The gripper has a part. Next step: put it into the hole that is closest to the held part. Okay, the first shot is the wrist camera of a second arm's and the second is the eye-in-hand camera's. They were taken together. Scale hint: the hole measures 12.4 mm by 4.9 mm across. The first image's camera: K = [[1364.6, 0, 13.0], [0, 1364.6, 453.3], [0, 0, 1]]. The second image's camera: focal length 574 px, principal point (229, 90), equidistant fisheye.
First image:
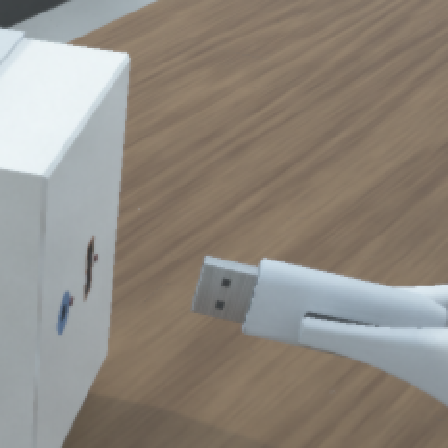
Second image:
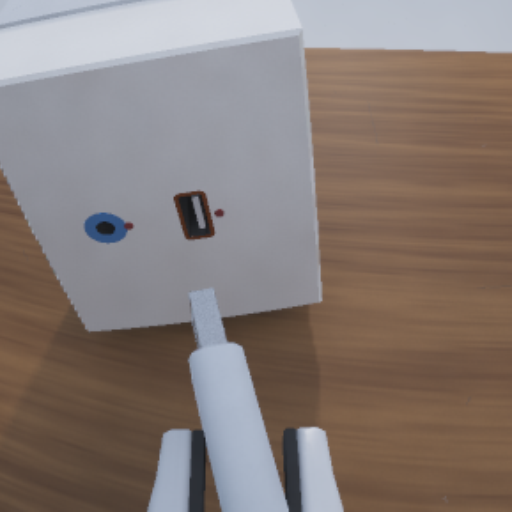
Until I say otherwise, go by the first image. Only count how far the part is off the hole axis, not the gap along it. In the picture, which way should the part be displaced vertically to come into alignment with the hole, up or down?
Down
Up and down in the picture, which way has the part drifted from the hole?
Up
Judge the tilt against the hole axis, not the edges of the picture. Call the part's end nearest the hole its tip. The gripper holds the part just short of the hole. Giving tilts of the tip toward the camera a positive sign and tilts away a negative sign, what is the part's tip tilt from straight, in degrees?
+10°
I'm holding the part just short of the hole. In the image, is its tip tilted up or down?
Up
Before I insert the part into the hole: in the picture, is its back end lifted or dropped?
Dropped
